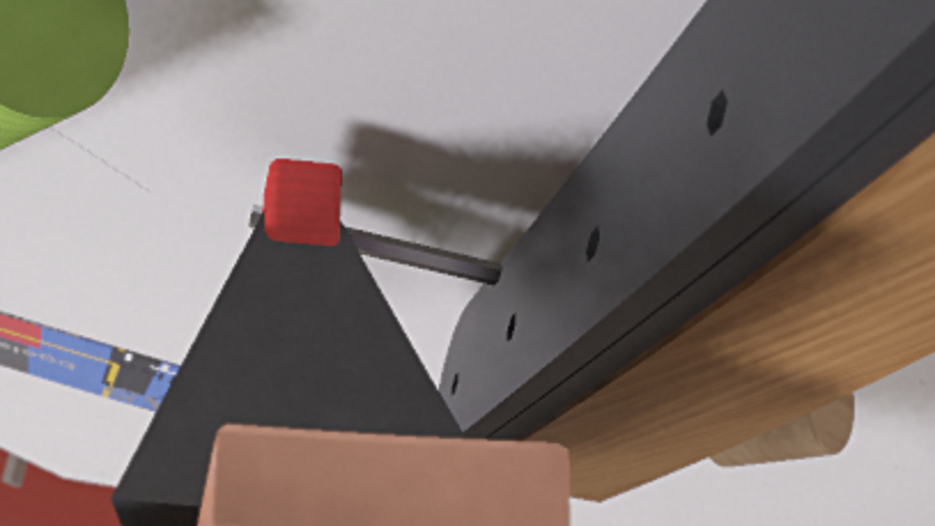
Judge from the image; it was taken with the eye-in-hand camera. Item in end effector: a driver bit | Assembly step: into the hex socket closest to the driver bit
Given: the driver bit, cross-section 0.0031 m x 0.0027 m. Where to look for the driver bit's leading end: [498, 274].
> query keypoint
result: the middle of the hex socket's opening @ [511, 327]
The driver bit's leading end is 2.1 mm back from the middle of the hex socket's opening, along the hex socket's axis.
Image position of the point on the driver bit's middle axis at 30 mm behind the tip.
[271, 220]
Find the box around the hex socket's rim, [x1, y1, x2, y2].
[506, 312, 516, 342]
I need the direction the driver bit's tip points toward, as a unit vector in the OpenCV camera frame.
[0.97, 0.24, 0.08]
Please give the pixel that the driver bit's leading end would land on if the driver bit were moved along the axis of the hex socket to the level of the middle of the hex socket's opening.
[514, 278]
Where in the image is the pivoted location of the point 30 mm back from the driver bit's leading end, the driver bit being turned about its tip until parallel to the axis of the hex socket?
[272, 219]
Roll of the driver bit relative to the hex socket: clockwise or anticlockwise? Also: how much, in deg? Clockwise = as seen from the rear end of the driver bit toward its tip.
Hard to tell from this view: probably between 17° clockwise and 28° anticlockwise. I'd look again from closer, or from another side.
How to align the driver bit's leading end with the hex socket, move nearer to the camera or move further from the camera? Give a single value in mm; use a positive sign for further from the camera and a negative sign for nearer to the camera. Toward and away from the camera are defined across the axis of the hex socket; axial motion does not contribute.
-4.8
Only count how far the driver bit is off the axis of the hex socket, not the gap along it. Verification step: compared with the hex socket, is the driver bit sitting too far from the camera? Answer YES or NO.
YES
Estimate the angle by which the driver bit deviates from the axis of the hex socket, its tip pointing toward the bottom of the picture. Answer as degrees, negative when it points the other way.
0
